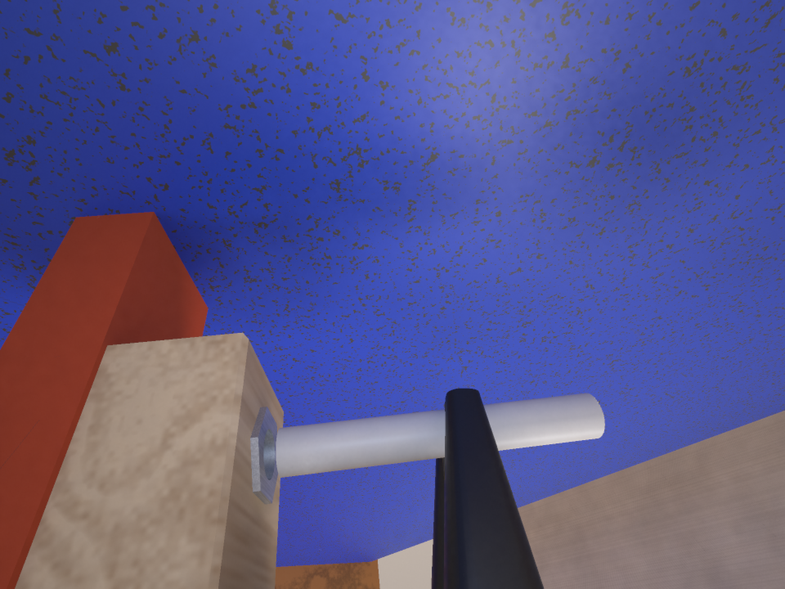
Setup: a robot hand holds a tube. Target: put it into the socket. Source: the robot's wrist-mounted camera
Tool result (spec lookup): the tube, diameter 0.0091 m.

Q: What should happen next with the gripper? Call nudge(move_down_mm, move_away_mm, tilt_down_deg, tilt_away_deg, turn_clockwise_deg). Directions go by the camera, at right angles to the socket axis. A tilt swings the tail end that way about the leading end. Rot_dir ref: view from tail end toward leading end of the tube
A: nudge(0.1, 0.0, 0, 0, 0)
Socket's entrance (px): (269, 454)
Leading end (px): (280, 452)
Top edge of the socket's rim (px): (269, 429)
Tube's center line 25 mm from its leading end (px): (407, 437)
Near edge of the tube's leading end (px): (275, 452)
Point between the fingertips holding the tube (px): (455, 412)
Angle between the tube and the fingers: 95.9°
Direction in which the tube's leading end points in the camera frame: [-0.99, 0.09, -0.08]
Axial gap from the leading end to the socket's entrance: 0.0022 m
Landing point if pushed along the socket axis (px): (269, 453)
